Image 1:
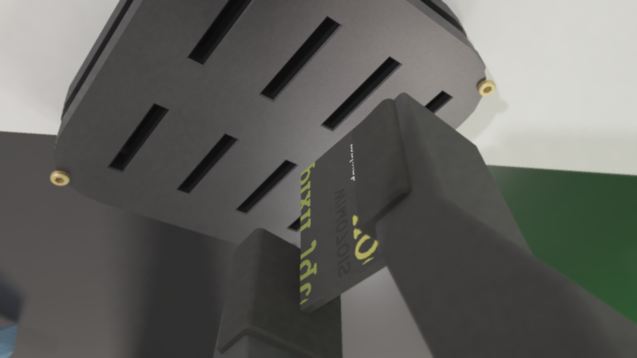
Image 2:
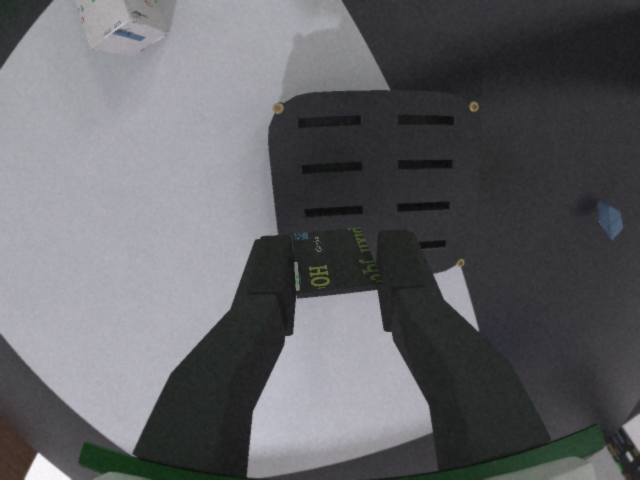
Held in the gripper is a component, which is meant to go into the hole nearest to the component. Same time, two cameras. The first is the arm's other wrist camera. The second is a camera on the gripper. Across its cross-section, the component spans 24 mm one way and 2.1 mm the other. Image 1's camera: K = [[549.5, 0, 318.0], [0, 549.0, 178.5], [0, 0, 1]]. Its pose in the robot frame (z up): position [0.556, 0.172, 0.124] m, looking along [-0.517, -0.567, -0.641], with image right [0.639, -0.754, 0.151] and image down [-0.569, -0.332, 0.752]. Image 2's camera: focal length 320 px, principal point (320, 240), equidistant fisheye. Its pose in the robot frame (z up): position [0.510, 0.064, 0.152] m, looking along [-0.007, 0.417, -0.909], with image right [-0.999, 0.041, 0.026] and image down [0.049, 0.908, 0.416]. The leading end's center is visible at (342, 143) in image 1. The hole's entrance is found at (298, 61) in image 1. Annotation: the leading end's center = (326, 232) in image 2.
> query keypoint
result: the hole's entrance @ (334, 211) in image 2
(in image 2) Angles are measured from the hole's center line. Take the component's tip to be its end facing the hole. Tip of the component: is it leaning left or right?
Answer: Left.
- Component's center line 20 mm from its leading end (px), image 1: (347, 223)
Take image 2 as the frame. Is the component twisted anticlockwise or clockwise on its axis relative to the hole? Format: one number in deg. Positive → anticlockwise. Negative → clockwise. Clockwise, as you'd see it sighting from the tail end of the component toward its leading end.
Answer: 0
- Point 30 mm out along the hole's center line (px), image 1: (318, 154)
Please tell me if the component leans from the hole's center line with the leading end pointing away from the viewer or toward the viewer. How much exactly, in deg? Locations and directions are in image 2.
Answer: 7° toward
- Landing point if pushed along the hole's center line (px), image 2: (323, 206)
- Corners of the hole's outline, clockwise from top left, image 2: (304, 209), (363, 205), (363, 214), (305, 217)
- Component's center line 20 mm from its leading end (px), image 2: (334, 266)
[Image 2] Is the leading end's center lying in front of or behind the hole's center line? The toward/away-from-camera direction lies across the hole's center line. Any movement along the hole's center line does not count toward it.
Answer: In front
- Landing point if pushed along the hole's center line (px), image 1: (319, 53)
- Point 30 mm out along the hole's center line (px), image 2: (339, 240)
